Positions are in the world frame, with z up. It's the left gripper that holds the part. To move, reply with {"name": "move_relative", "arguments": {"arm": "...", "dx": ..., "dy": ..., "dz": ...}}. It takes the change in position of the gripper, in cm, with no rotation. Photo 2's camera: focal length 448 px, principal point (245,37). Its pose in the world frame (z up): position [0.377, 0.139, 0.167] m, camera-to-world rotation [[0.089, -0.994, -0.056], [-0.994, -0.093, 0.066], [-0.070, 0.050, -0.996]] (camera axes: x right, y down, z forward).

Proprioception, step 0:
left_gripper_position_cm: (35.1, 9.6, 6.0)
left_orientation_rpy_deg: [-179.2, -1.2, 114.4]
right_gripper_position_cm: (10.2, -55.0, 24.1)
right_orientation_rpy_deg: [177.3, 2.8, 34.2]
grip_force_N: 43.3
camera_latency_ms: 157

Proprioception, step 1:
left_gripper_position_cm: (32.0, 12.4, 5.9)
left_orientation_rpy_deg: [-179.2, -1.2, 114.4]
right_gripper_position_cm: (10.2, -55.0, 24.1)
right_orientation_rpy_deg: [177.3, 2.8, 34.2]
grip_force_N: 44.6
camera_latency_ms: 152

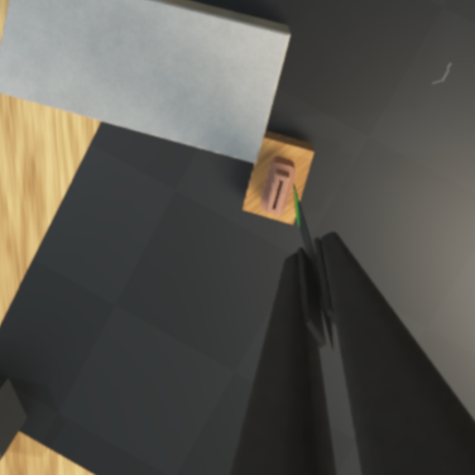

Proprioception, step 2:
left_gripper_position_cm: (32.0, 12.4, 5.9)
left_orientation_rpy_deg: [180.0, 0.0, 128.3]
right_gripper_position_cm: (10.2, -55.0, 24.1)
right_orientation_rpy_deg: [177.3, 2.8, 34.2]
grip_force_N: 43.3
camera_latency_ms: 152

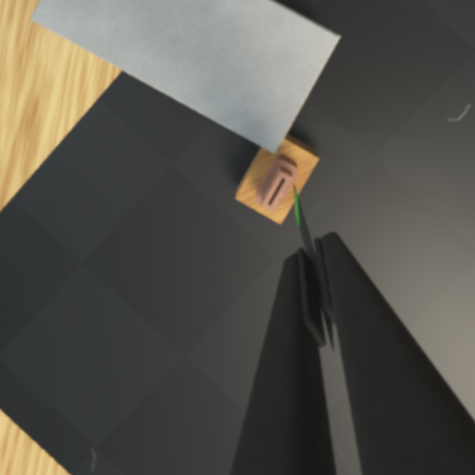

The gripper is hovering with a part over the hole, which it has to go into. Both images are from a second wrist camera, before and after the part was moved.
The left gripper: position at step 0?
(35.1, 9.6, 6.0)
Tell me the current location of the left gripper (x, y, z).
(32.0, 12.4, 5.9)
